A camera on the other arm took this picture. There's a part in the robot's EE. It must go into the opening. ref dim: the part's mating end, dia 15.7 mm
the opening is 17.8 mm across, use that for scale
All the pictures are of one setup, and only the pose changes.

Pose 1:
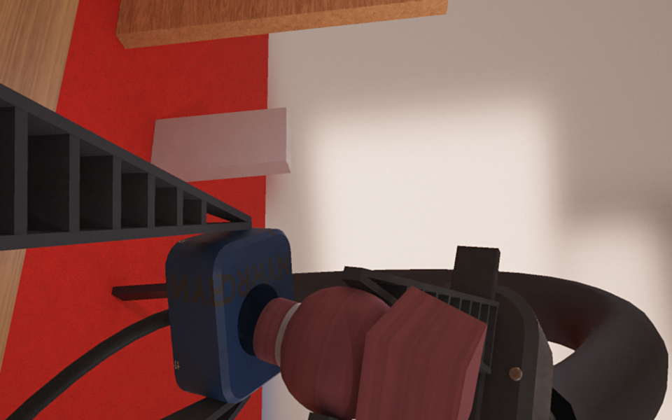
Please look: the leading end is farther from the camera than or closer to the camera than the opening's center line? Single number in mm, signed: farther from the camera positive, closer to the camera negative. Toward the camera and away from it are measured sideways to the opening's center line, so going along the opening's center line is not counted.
+1
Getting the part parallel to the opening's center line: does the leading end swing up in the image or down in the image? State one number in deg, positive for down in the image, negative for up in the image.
+8
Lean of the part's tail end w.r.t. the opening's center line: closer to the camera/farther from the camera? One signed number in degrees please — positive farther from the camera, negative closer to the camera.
+8
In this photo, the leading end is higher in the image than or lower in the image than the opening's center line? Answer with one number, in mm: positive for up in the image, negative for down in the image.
-2
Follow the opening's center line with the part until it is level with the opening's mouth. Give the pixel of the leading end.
(261, 326)
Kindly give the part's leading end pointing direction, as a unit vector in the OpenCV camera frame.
[-0.90, -0.19, 0.39]

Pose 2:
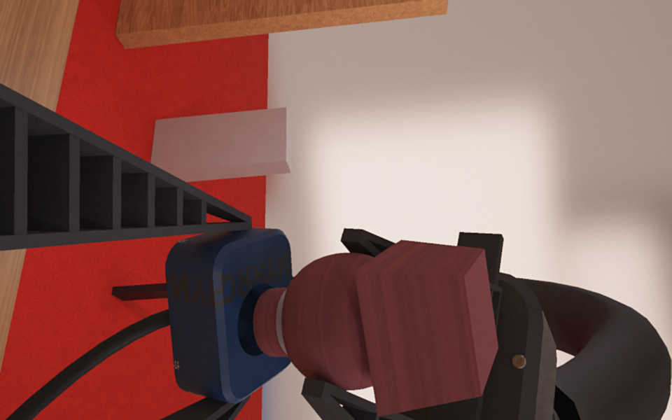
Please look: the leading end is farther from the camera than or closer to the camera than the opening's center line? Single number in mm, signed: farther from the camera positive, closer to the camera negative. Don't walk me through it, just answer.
-4
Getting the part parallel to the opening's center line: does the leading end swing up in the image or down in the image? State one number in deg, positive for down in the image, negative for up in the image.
-9
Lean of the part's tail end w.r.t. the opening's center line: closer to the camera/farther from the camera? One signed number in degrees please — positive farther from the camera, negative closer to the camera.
+2
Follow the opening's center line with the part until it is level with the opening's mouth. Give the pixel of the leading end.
(249, 318)
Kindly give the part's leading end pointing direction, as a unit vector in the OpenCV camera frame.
[-0.90, 0.11, 0.42]

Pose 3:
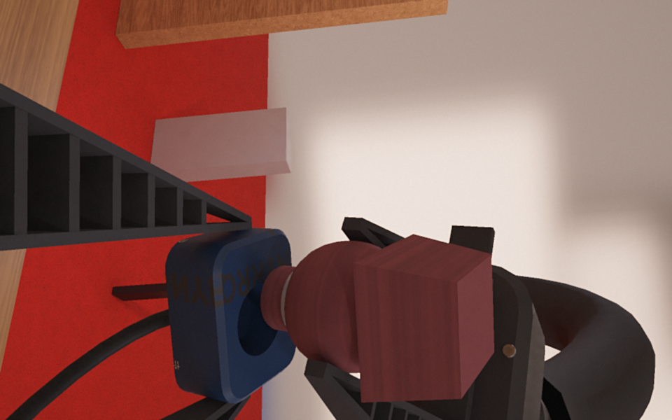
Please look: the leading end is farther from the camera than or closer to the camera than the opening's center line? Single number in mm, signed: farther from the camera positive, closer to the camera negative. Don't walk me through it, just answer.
0
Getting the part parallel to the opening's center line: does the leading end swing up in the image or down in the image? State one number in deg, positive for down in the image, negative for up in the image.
0
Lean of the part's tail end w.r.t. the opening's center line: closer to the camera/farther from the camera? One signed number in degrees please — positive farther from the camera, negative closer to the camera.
-2
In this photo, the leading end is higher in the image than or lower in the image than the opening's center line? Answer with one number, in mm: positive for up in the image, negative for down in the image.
+6
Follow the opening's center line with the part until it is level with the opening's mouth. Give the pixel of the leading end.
(265, 295)
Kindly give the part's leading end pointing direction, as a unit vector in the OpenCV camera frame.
[-0.86, -0.01, 0.51]

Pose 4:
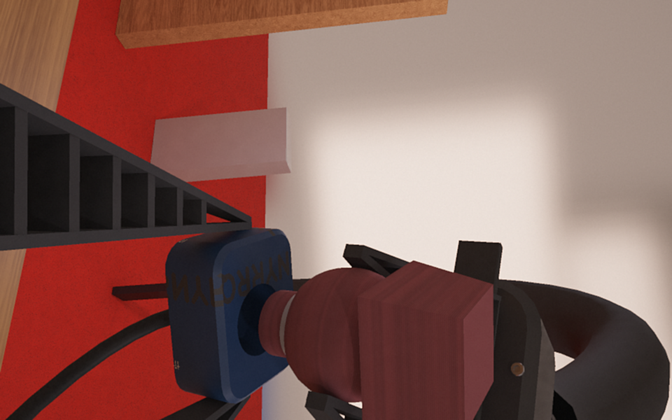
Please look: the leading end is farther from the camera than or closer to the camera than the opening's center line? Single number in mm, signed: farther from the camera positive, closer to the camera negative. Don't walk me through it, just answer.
0
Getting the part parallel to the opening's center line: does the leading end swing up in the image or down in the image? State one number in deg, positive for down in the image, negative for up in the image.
0
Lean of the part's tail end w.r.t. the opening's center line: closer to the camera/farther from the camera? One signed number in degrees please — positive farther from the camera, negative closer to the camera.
0
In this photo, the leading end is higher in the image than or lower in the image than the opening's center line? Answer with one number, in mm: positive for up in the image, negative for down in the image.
0
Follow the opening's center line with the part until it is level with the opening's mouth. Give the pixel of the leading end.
(260, 319)
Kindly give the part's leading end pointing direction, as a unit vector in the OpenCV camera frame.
[-0.88, -0.03, 0.48]

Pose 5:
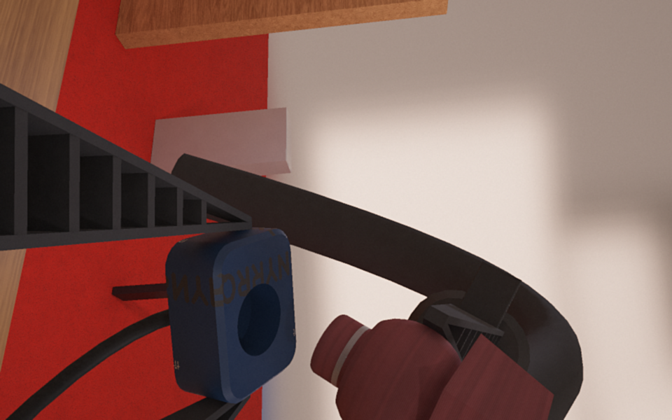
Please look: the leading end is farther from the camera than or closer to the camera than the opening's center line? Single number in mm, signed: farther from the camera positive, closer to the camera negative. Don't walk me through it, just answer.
+6
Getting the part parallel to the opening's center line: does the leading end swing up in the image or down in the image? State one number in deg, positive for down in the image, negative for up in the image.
+21
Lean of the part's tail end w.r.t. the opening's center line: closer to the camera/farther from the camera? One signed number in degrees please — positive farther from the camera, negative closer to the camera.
+11
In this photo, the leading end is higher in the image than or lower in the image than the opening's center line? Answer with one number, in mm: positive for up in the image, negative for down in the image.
-3
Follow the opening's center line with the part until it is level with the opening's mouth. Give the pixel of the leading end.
(271, 332)
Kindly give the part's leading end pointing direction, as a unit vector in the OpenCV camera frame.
[-0.83, -0.41, 0.38]

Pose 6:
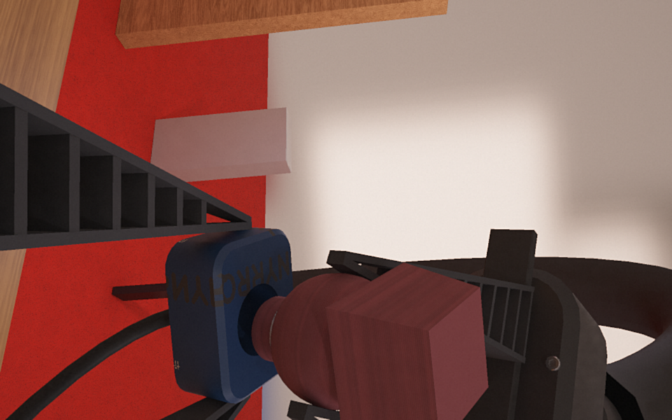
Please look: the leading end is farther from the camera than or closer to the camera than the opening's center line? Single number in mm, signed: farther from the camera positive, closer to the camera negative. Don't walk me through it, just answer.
+1
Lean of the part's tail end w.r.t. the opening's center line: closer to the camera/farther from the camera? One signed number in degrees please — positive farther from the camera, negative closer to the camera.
-8
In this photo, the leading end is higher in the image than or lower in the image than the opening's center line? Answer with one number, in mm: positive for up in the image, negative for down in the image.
-2
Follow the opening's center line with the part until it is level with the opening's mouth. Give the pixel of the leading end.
(261, 326)
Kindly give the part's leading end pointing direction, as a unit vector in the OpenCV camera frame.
[-0.80, 0.00, 0.60]

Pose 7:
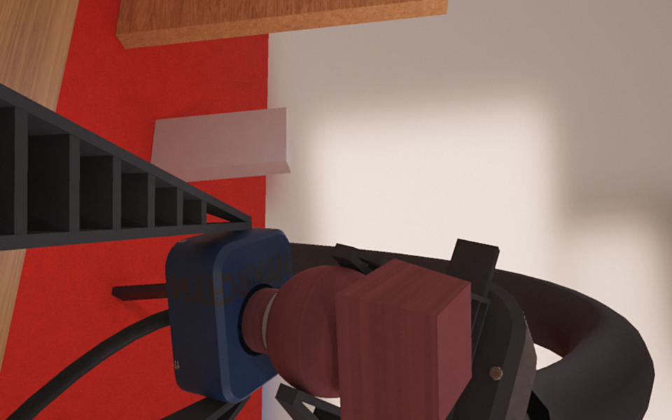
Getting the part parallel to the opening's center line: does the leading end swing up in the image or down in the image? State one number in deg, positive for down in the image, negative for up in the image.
0
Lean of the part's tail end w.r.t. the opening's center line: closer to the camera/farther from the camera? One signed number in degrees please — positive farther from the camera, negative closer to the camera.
0
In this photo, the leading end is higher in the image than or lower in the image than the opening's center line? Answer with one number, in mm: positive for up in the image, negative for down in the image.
0
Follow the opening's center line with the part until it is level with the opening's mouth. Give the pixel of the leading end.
(260, 319)
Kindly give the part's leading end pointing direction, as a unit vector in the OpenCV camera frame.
[-0.88, -0.03, 0.48]

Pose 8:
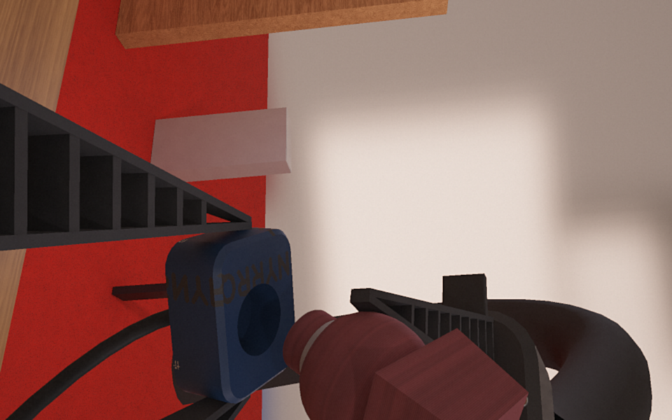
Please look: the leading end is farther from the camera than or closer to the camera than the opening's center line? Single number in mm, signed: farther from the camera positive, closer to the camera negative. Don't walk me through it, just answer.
+4
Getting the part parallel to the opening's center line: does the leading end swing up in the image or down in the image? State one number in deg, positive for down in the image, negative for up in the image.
+20
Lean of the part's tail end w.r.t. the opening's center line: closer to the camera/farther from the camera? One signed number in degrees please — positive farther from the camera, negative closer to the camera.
-5
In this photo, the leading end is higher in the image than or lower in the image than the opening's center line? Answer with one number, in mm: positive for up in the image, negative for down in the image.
-3
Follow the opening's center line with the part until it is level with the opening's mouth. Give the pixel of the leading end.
(266, 331)
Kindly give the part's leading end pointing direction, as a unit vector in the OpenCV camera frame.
[-0.72, -0.34, 0.60]
